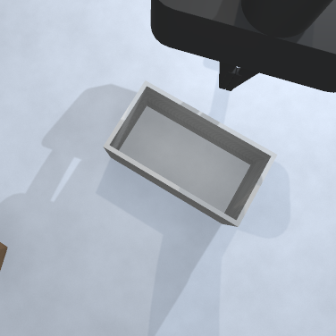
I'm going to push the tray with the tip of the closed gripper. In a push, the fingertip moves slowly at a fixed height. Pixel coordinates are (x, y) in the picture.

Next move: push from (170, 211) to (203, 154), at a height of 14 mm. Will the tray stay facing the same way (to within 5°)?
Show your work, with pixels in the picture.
In the picture, it goes mostly up.
The center of mass is at (185, 157).
The push's line passes right of the center of mass.
Pushing up, right of the center of mass, turns it counterclockwise.
Answer: No.
